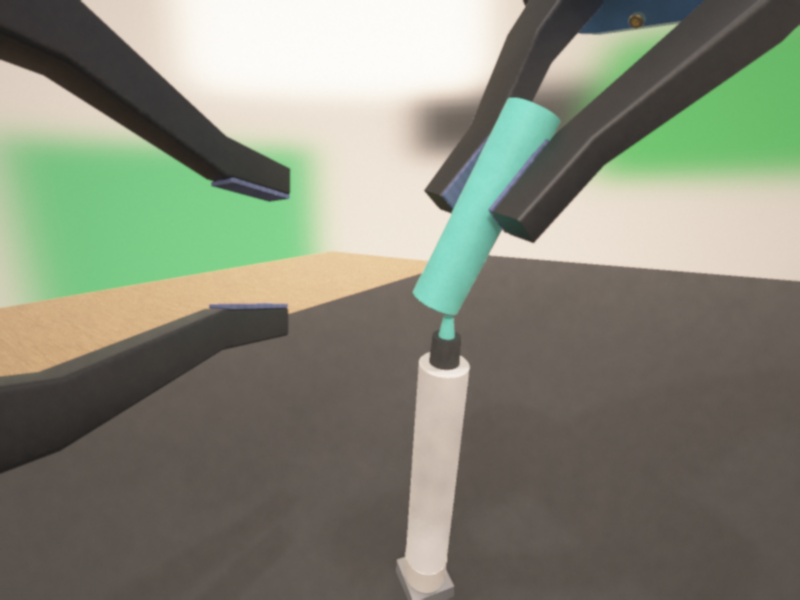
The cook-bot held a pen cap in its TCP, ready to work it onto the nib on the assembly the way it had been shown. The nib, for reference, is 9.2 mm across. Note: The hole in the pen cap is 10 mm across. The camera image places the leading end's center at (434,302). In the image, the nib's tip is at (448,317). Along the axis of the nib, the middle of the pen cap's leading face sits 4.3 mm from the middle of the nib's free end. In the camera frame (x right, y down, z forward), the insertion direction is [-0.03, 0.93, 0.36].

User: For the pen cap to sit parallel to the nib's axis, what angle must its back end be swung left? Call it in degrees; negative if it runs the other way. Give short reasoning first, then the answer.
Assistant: Leading end at (434,302)
50 mm back along its center line: (524,128)
If it were straight, that would be at (450,107)
The difference has a component of 78.3 px right
At about 4.22 px/mm, that's 78.3 / 4.22 = 18.6 mm
Its back end leans asin(18.6 / 50) = 22° that way, so its leading end points left
Final answer: 22

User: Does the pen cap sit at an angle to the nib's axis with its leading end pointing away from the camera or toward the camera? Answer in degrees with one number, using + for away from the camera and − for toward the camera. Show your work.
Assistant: If it were straight, the pen cap would be seen about 68° from end-on
It's seen about 75° from end-on
Its back end leans 75 - 68 = 7° away from the camera, so its leading end points toward the camera
Final answer: -7

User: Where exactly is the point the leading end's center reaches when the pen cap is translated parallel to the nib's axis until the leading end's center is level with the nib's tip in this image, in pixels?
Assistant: (433,316)
